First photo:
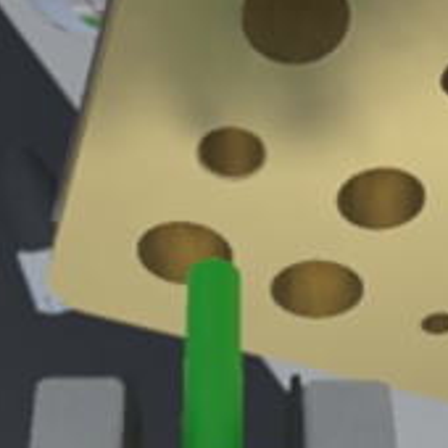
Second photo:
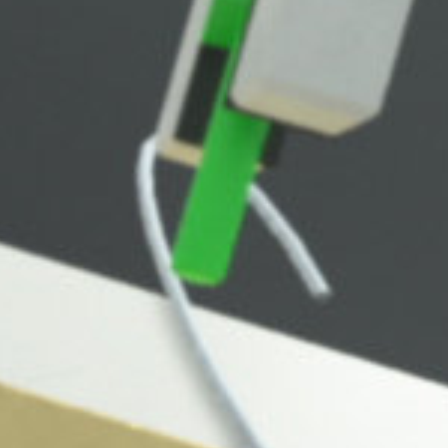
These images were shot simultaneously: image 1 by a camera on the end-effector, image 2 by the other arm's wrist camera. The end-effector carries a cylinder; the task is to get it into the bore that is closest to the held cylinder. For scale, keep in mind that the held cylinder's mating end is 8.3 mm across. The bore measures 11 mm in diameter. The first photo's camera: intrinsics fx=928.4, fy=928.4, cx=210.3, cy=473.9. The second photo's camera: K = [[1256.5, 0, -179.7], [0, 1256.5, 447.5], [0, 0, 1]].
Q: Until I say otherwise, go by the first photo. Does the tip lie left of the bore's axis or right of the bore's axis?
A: left
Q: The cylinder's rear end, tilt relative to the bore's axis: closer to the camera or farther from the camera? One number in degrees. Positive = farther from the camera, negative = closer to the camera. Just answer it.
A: -1
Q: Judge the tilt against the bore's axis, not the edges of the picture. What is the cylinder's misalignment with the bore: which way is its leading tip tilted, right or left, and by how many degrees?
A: Left, 4 degrees
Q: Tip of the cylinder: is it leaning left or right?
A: Left.
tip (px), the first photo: (214, 272)
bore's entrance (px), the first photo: (231, 155)
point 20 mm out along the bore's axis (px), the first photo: (223, 249)
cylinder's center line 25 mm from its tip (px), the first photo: (213, 410)
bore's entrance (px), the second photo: (140, 427)
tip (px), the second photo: (194, 278)
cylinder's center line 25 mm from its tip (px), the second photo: (239, 122)
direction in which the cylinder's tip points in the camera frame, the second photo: [-0.27, 0.96, 0.03]
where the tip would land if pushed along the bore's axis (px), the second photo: (143, 428)
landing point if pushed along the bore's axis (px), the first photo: (224, 155)
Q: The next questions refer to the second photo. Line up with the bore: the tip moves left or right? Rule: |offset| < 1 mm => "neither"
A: neither
